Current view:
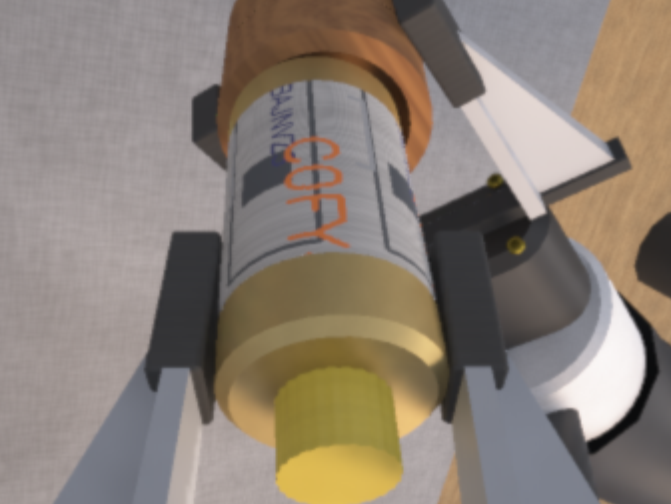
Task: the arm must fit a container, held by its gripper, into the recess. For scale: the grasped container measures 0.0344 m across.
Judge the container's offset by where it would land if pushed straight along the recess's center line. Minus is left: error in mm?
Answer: -2 mm
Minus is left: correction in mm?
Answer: 2 mm
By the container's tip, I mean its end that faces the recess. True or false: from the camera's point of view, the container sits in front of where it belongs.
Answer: True
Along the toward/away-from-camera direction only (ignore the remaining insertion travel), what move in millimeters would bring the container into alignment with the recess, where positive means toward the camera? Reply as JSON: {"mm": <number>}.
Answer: {"mm": -1}
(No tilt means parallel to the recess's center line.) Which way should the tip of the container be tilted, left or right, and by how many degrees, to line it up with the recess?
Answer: Right, 2 degrees
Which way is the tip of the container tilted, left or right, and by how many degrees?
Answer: Left, 2 degrees
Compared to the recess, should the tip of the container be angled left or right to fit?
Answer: Right.
